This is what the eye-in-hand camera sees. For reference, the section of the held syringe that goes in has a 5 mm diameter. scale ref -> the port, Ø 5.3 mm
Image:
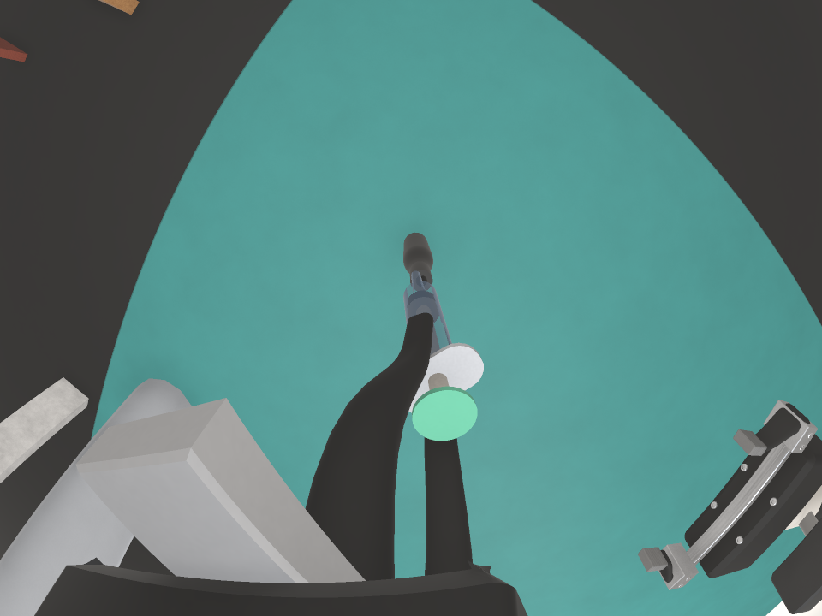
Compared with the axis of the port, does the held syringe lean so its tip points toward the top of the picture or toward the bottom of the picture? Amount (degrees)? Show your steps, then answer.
Tip at (415, 275)
50 mm back along its center line: (426, 327)
If it were straight, that would be at (419, 307)
The difference has a component of 19.6 px toward the bottom of the picture
At about 2.91 px/mm, that's 19.6 / 2.91 = 6.7 mm
Its tail end leans asin(6.7 / 50) = 8° that way, so its tip points toward the top of the picture
So: up, 8 degrees

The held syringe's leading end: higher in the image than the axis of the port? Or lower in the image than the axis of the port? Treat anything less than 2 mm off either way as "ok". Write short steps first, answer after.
Tip at (415, 275), port at (421, 280)
Gap along the axis ≈ 9.6 mm
Pushed straight in, it lands at (415, 270)
Its miss has a component of 10.2 px toward the top of the picture
Scale that way ≈ 2.12 px/mm
Offset = 10.2 / 2.12 = 4.8 mm
So: higher

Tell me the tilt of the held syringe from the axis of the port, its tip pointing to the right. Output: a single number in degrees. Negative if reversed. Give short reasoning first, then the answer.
Tip at (415, 275)
50 mm back along its center line: (426, 327)
If it were straight, that would be at (419, 307)
The difference has a component of 7.7 px to the right
At about 3.06 px/mm, that's 7.7 / 3.06 = 2.5 mm
Its tail end leans asin(2.5 / 50) = 3° that way, so its tip points to the left
So: -3
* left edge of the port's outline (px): (415, 280)
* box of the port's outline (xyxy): [415, 275, 427, 286]
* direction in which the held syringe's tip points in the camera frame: [-0.06, -0.41, 0.91]
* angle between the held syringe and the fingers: 8 degrees
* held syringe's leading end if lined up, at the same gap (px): (422, 285)
